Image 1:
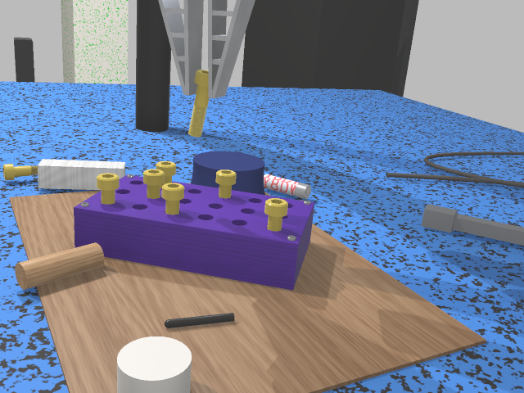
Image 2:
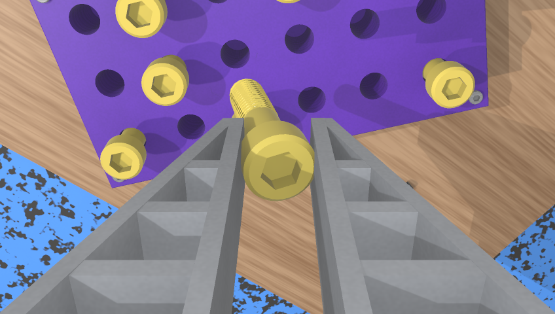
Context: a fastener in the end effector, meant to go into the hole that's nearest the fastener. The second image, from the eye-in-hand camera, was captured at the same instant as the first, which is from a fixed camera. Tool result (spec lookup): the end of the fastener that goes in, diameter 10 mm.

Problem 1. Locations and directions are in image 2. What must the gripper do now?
Swing the fastener's back end 10° left, pivoting on its tip. Shift the fastener 4.7 mm left and 3.1 mm away from the camera. Then guide it straight in.

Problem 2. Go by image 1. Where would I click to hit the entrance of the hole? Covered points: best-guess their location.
(184, 201)

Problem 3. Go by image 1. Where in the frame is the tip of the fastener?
(194, 134)

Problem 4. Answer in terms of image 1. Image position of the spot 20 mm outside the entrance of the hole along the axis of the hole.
(185, 175)

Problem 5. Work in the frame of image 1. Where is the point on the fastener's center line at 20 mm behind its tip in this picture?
(200, 108)

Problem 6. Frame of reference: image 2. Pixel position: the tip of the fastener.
(246, 94)

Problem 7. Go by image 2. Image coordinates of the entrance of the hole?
(235, 54)

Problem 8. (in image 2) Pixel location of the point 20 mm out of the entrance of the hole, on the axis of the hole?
(233, 70)

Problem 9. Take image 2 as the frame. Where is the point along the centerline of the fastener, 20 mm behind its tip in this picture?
(259, 122)

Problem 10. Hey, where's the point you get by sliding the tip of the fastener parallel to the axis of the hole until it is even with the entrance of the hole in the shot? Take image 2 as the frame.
(248, 47)

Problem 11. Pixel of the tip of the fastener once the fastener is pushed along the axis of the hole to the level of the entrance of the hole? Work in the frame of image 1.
(191, 201)
